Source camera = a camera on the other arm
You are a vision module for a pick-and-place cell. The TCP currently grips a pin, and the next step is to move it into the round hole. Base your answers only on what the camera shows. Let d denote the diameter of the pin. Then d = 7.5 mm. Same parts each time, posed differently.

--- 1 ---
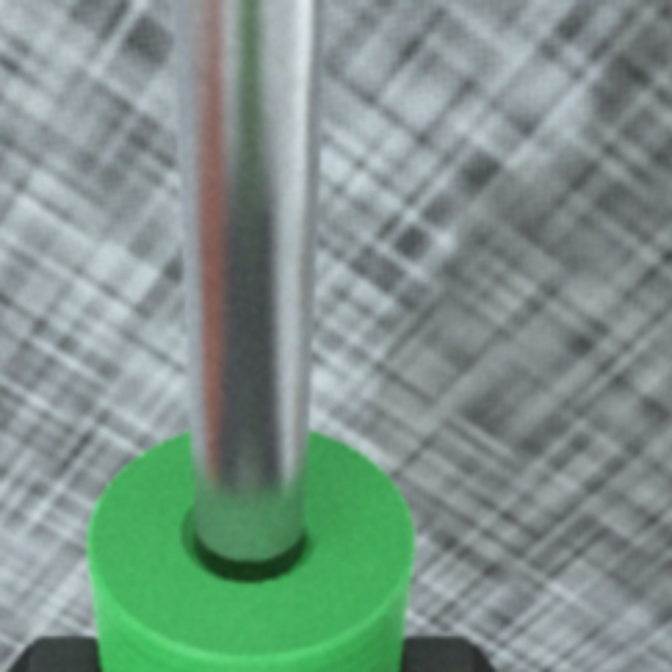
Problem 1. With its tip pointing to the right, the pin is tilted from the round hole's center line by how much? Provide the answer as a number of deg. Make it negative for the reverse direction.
0

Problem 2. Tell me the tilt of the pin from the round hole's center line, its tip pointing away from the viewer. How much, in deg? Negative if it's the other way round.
0

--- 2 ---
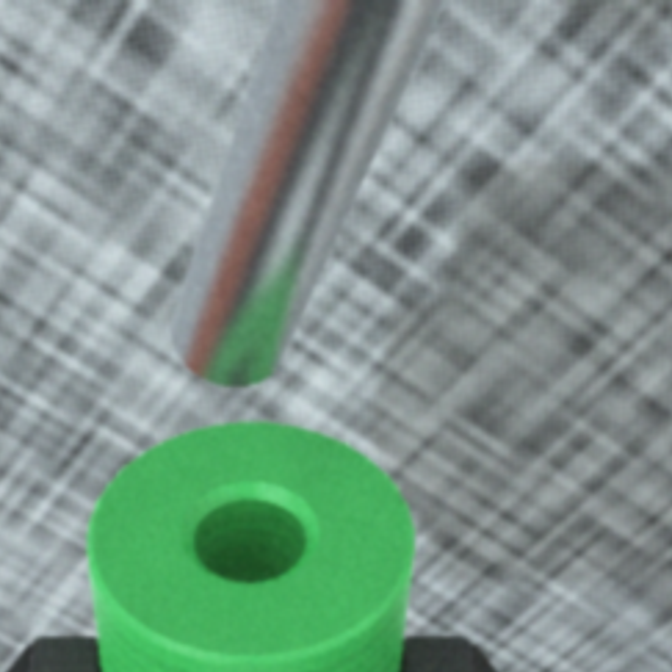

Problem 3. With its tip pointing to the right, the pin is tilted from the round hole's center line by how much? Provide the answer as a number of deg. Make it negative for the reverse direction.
-14

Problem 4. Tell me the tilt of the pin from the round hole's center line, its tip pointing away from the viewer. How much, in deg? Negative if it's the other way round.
14

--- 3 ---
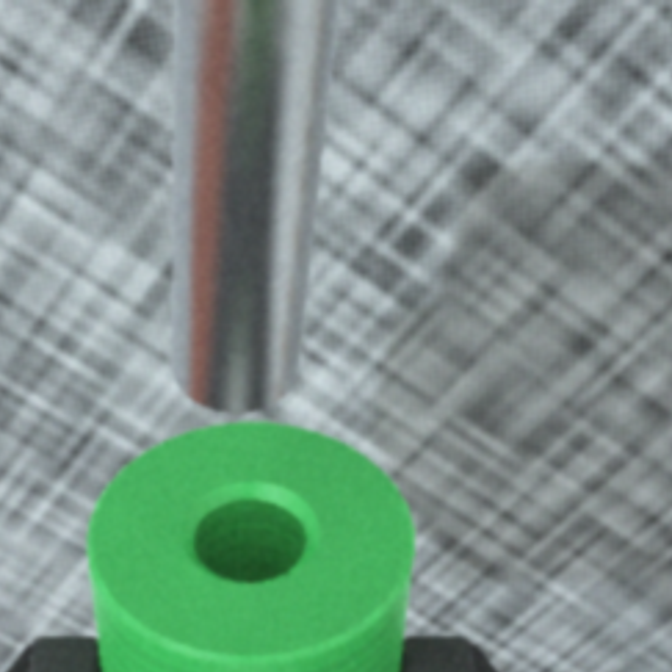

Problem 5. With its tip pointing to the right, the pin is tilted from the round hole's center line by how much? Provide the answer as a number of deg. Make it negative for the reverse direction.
-3

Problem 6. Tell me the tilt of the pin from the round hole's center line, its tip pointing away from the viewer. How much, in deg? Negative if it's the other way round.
6

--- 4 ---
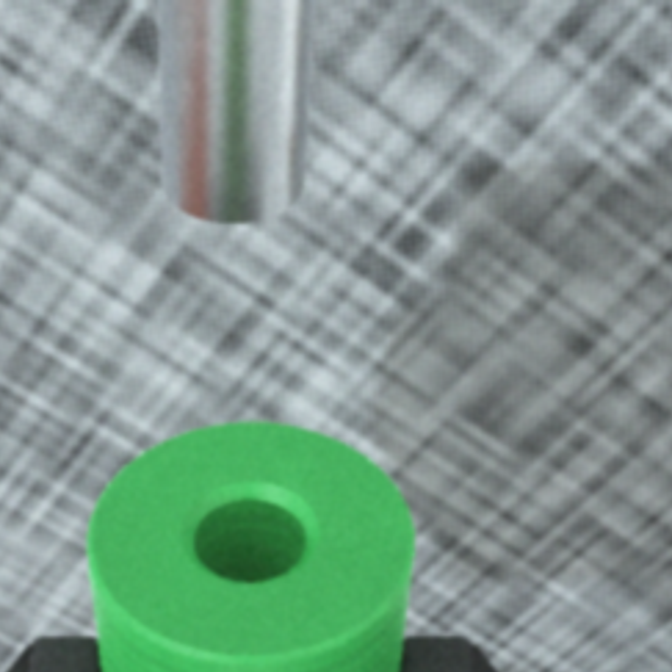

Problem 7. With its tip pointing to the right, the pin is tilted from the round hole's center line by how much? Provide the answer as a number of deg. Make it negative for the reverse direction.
-1

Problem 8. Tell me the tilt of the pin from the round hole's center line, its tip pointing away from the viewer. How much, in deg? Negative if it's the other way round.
0

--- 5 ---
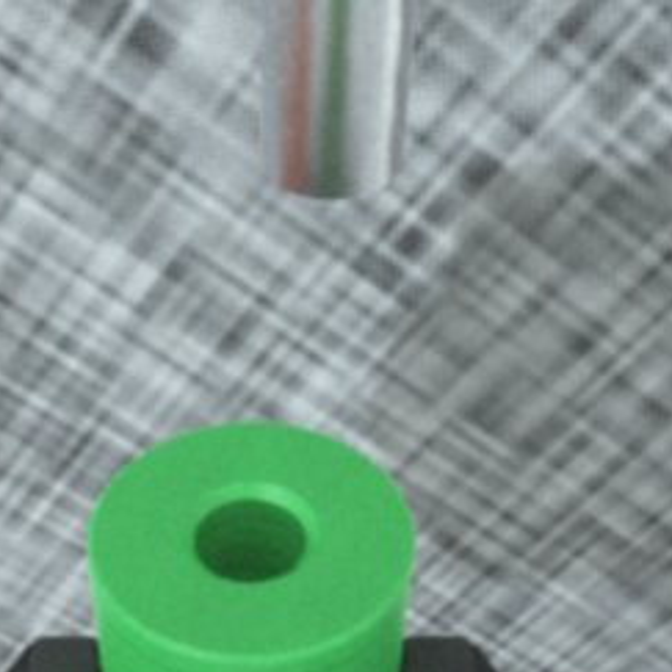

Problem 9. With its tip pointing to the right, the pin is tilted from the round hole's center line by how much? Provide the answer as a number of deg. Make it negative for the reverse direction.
0

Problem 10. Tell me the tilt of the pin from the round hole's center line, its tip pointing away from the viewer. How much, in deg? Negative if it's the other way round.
0
